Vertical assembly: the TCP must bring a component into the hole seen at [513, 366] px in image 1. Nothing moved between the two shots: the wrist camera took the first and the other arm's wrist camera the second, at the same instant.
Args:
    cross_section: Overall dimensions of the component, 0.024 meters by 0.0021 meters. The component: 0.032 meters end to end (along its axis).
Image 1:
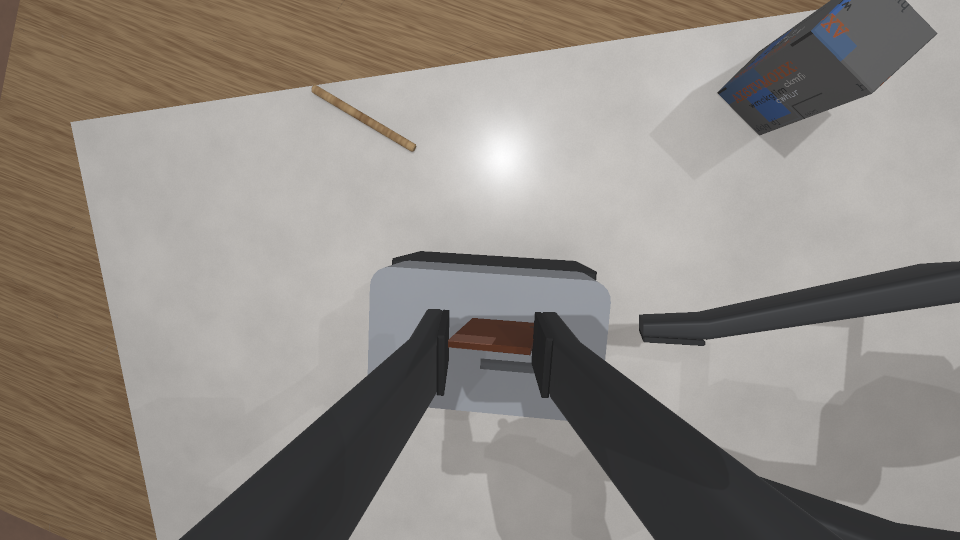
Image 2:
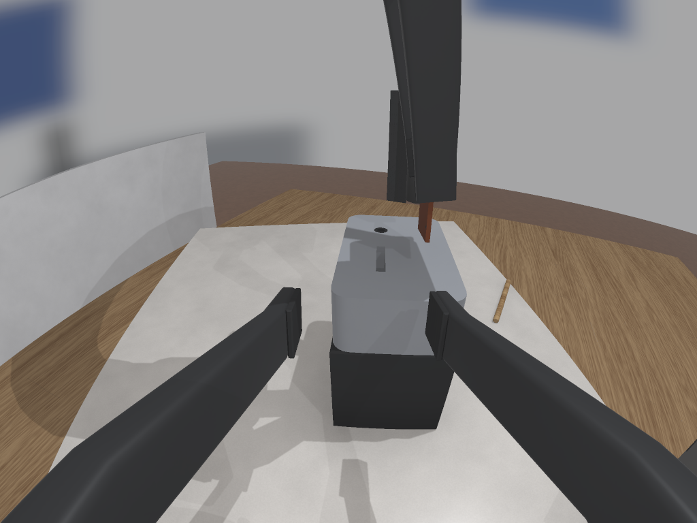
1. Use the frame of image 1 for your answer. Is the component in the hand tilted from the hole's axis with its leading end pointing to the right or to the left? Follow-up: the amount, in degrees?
right, 8 degrees
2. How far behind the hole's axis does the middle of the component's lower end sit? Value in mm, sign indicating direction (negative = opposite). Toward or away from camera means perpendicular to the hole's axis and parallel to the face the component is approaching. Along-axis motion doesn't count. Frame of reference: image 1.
-20.2
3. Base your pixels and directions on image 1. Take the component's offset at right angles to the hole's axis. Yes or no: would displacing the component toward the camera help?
No
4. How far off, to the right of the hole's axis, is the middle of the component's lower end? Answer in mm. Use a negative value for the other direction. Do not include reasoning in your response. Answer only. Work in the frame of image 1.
-3.6
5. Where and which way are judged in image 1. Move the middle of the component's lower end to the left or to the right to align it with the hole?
right
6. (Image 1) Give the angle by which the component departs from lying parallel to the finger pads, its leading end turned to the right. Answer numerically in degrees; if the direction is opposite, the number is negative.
+13
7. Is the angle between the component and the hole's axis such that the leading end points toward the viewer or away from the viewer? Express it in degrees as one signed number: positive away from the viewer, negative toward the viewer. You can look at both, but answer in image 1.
+1
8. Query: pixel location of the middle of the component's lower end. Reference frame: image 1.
(504, 323)
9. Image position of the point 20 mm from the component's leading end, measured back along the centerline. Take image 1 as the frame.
(495, 337)
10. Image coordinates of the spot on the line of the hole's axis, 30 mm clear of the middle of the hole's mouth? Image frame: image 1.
(513, 399)
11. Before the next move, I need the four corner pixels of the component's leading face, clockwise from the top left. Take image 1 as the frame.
(472, 317), (538, 322), (537, 328), (472, 323)
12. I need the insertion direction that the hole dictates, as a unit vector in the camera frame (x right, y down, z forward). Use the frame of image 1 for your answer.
[0.09, -0.11, 0.99]
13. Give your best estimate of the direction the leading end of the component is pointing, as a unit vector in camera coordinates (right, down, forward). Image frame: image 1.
[0.22, -0.09, 0.97]
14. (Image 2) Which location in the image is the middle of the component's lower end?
(423, 235)
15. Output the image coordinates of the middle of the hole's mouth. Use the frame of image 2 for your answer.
(380, 258)
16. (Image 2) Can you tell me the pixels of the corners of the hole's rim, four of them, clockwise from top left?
(376, 246), (385, 246), (385, 271), (375, 271)
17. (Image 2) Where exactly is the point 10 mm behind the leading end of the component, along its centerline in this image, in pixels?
(425, 215)
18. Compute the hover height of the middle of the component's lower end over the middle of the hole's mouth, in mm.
10.9 mm
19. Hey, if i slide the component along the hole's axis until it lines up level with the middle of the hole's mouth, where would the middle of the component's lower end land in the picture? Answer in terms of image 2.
(421, 255)
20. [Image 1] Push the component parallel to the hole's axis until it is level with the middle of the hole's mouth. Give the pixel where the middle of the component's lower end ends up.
(505, 316)
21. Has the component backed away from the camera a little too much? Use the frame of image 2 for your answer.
Yes
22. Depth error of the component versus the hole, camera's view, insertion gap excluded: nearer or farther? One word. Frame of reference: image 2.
farther
